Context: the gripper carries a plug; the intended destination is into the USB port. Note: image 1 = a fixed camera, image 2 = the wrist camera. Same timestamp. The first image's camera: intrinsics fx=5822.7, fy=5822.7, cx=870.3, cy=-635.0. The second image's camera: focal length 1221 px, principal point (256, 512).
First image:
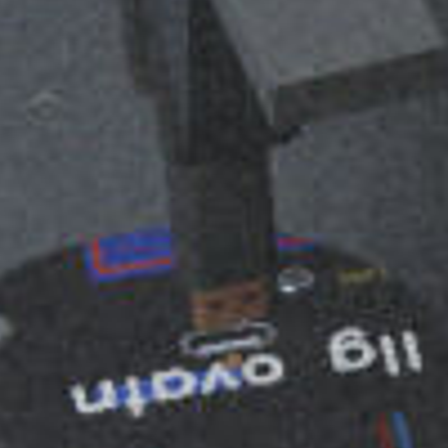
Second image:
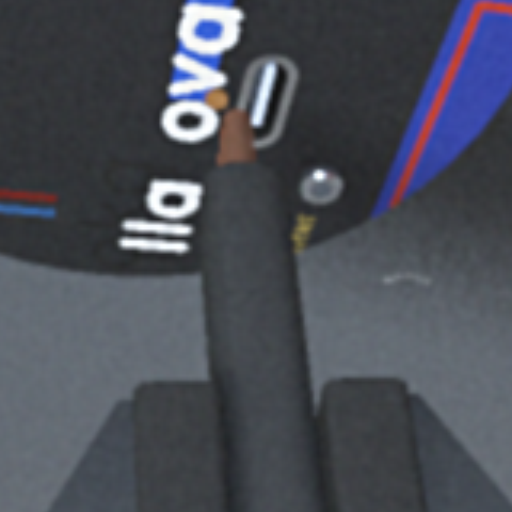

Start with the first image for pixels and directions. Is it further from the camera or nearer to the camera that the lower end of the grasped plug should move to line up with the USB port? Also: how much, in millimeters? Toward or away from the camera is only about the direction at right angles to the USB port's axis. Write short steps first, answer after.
The first image: tip at (232, 318), USB port at (228, 339)
The second image: tip at (234, 144), USB port at (264, 102)
Let g be the gap along the axis, d the offset away from the first image's camera, and s the offset to the right in the first image
s ≈ 0.6 mm
In the first image it looks 2.1 mm out along the axis: 0.78 g + 0.63 d = 2.1
In the second image it looks -2.9 mm across the axis (right is positive): 0.93 d - 0.36 s = -2.9
Solving: g = 5.0 mm, d = -2.9 mm
Answer: 2.9 mm further
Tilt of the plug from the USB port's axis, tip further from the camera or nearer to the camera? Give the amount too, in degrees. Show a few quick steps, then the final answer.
If it were straight, the plug would be seen about 51° from end-on
It's seen about 52° from end-on
Its back end leans 52 - 51 = 1° further from the camera, so its tip points nearer to the camera
Answer: 1 degree nearer
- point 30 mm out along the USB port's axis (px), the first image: (206, 119)
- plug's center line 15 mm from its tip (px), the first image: (221, 208)
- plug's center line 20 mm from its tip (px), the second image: (253, 333)
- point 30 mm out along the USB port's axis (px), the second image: (295, 385)
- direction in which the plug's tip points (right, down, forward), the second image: [-0.08, -0.87, 0.48]
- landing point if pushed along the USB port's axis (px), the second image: (231, 102)
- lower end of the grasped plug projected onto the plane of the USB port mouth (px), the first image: (235, 354)
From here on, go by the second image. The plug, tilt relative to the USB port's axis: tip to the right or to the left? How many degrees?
0 degrees
